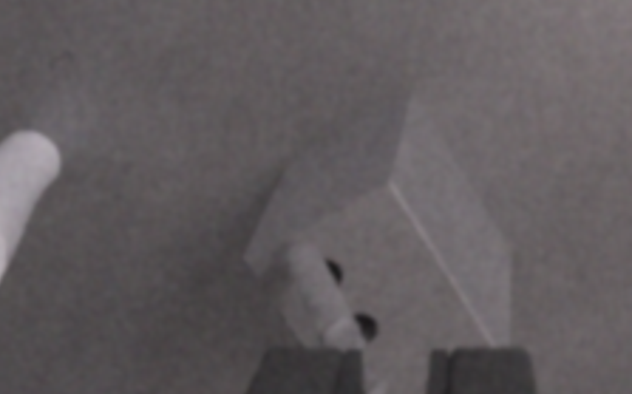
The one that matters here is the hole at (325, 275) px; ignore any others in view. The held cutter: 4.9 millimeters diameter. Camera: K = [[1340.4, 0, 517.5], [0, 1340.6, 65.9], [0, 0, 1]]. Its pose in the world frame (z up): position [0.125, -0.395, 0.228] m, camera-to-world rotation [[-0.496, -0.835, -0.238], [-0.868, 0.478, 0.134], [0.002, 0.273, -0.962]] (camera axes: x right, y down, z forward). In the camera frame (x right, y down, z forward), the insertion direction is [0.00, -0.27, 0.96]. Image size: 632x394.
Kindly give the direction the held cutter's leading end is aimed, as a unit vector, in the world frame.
[0.06, 0.30, -0.95]
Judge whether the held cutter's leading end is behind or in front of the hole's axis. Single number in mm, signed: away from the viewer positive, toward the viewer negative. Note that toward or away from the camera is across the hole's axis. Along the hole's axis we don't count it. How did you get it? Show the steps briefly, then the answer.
Leading end at (302, 258), hole at (325, 275)
Gap along the axis ≈ 7.5 mm
Pushed straight in, it lands at (310, 237)
Its miss has a component of 31.2 px toward the viewer
Scale that way ≈ 6.21 px/mm
Offset = 31.2 / 6.21 = 5.0 mm
Final answer: -5.0
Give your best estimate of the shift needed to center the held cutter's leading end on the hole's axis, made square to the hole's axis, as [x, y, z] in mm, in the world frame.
[-6.3, 1.2, 0.0]
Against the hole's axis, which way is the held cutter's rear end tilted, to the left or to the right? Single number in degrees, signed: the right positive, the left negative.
14
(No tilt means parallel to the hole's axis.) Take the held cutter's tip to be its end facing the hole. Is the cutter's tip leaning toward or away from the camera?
It's leaning away from the camera.
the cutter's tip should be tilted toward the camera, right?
yes
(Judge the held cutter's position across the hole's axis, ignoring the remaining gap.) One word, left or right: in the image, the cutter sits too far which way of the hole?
left
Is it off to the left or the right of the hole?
left
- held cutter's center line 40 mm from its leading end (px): (353, 362)
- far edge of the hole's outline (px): (320, 290)
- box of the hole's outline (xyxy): [308, 259, 343, 290]
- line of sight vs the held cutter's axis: 19°
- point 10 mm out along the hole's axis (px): (316, 305)
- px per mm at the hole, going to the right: 6.7
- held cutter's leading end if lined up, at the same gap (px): (318, 297)
